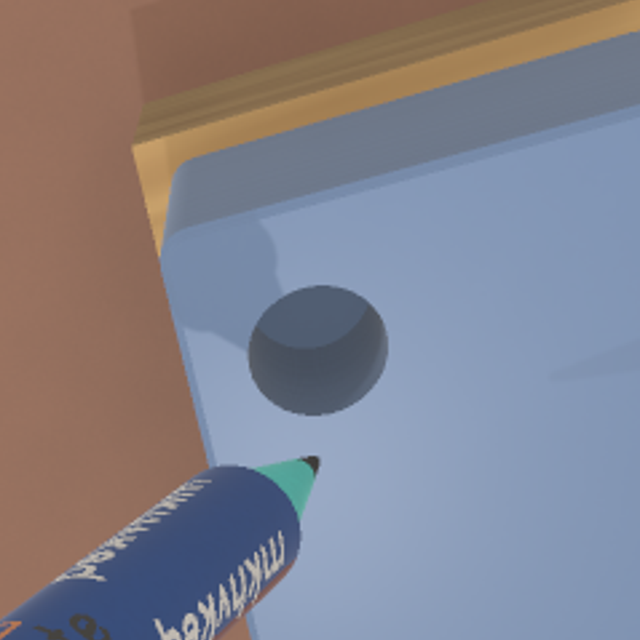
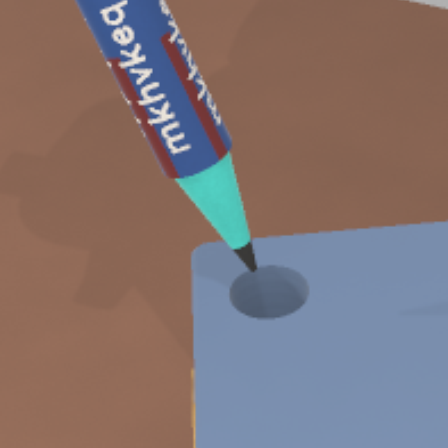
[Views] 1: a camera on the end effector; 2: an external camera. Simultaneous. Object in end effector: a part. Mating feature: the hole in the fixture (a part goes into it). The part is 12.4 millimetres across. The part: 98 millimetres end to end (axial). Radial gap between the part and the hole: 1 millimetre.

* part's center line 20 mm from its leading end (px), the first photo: [246, 519]
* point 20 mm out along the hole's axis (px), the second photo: [261, 202]
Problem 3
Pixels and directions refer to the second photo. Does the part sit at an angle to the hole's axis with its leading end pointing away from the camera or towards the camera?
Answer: towards
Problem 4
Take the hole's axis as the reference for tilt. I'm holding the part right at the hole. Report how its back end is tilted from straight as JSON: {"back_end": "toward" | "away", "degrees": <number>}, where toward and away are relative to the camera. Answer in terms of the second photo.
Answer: {"back_end": "away", "degrees": 10}
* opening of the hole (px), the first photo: [317, 352]
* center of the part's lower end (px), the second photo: [254, 269]
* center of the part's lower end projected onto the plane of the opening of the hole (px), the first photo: [309, 421]
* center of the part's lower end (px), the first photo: [314, 461]
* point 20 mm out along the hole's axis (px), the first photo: [326, 417]
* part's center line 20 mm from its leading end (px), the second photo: [205, 172]
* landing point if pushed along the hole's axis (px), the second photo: [259, 320]
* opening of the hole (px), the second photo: [269, 291]
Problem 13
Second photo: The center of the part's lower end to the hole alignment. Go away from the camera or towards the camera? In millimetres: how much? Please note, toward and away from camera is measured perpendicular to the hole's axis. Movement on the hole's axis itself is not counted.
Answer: 7.4 mm away
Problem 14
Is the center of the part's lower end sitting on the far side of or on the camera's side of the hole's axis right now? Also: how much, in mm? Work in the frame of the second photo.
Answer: 7.4 mm to the camera's side
